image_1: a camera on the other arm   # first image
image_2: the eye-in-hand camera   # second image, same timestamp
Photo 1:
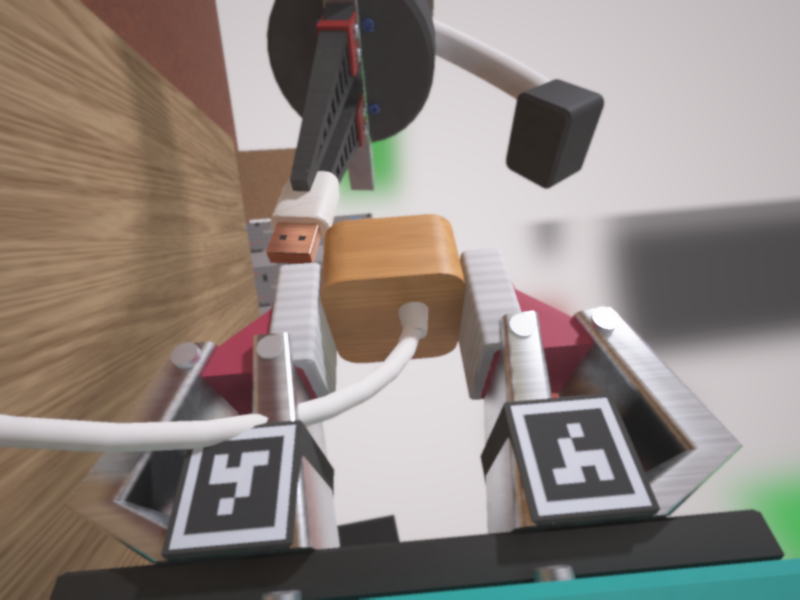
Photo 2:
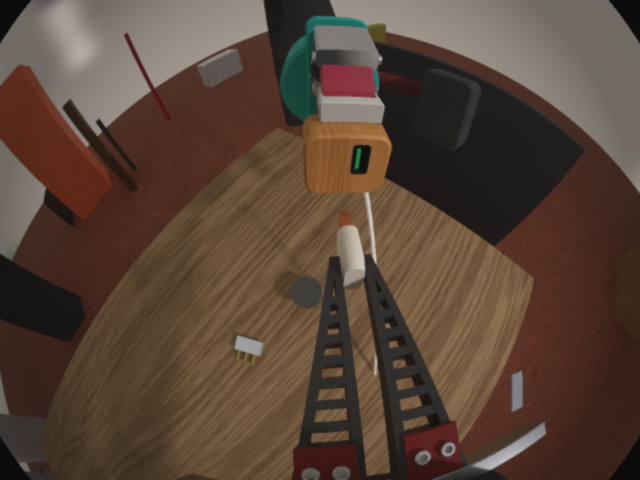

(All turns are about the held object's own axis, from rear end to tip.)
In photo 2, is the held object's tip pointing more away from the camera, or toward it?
Away
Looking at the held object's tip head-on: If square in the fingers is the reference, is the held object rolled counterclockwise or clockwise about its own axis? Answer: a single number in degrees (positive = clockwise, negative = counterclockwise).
0
